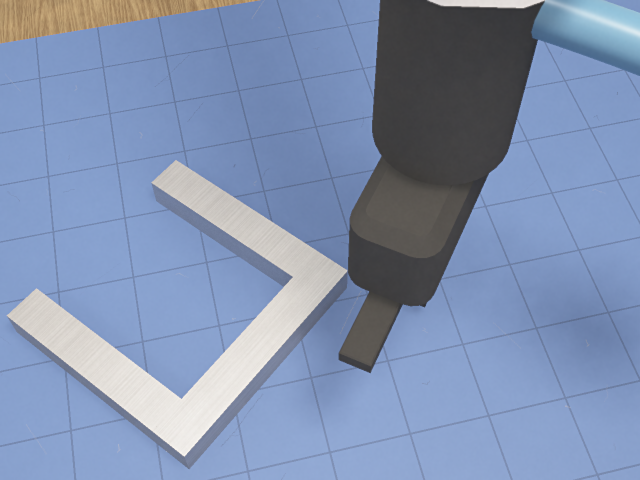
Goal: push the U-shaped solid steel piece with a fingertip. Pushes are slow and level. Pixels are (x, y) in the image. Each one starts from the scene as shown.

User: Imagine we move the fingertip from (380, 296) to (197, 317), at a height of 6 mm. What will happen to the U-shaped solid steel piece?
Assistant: It slides, and turns counterclockwise by about 15° (seen from above).

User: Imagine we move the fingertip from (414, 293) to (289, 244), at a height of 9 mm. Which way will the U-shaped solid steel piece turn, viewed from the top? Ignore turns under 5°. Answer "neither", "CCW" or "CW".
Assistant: CCW

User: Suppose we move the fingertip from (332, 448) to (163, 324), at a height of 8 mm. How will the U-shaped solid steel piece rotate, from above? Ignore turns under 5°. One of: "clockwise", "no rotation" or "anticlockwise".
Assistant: clockwise
